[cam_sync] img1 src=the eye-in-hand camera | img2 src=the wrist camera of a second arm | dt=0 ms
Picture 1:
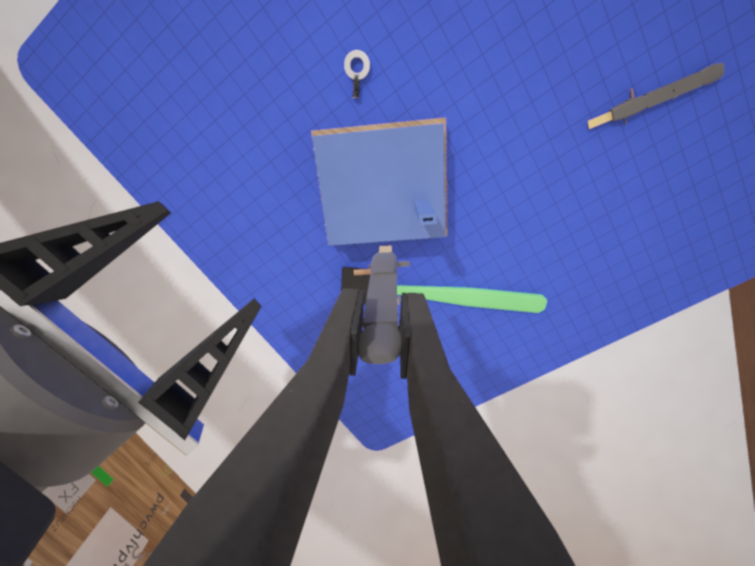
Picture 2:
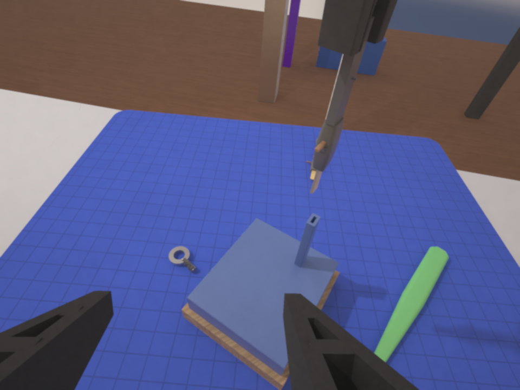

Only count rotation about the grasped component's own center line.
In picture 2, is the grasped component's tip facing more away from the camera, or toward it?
away
